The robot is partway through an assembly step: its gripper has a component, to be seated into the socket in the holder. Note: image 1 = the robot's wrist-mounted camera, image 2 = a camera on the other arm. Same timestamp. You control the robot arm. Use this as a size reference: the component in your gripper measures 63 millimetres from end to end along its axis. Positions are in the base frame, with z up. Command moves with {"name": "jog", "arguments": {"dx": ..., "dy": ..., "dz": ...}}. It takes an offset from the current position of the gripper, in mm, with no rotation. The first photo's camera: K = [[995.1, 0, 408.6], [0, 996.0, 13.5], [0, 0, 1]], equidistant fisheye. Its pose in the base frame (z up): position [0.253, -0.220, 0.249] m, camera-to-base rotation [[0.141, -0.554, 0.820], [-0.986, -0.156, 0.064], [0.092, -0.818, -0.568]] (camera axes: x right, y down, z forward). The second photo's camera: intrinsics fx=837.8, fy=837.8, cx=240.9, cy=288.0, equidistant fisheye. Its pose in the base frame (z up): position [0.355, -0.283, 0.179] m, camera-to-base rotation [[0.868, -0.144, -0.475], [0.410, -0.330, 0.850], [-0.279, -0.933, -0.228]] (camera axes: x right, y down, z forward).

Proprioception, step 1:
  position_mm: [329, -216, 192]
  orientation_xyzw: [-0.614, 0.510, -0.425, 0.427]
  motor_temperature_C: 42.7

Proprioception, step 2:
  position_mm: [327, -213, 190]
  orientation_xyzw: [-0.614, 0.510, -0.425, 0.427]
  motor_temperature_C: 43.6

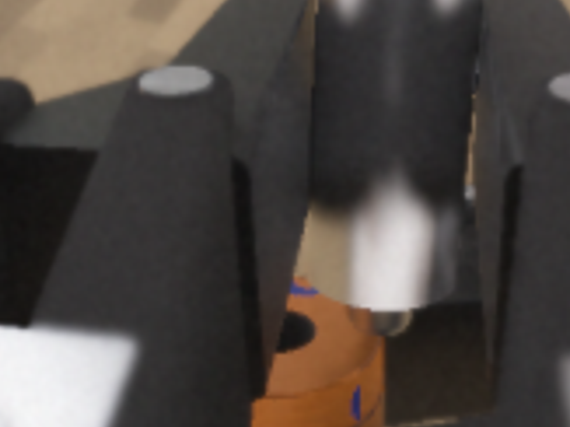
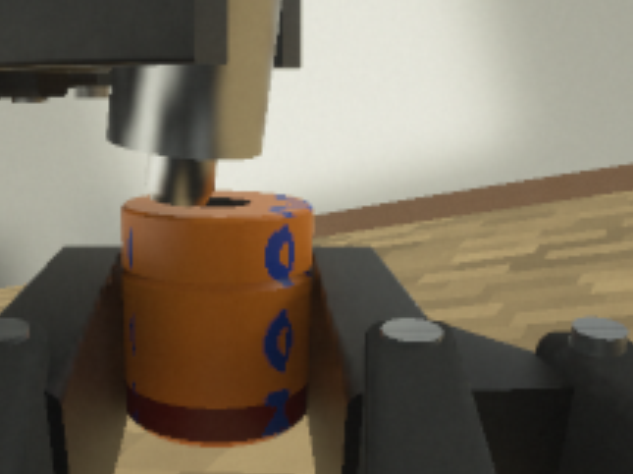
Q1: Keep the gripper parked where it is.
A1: {"name": "jog", "arguments": {"dx": 0, "dy": 0, "dz": 0}}
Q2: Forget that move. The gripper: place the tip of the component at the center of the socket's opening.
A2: {"name": "jog", "arguments": {"dx": -1, "dy": 10, "dz": -2}}
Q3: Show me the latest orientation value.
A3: [-0.614, 0.510, -0.425, 0.427]
